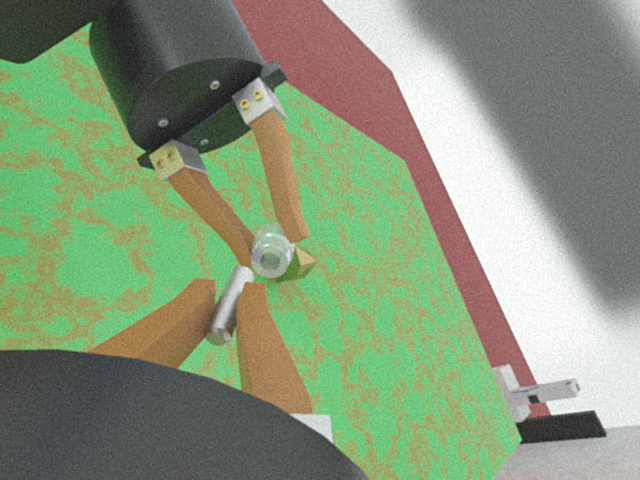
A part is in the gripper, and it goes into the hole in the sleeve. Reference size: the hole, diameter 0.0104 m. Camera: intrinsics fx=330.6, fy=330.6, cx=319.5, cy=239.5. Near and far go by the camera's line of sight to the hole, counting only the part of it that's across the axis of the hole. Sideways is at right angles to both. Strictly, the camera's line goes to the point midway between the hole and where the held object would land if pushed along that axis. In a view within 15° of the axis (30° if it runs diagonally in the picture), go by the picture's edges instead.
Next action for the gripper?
Tilt the part's back end 12 degrees to the near side, pivoting on its leading end. Move the part 9.5 mm right and 2.8 mm to the far side. Then slide it straight in.
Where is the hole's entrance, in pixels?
(269, 262)
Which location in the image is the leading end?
(243, 272)
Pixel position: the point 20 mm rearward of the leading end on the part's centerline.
(228, 308)
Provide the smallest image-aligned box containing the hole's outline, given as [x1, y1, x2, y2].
[259, 252, 280, 271]
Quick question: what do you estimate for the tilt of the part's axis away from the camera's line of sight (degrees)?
45
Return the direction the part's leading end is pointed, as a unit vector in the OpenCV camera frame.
[0.09, -0.58, 0.81]
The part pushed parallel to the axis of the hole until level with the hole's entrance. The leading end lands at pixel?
(252, 251)
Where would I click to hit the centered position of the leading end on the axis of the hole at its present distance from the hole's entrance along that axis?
(263, 284)
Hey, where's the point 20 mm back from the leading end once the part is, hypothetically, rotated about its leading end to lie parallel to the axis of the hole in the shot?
(232, 300)
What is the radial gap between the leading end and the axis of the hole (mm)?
9.9
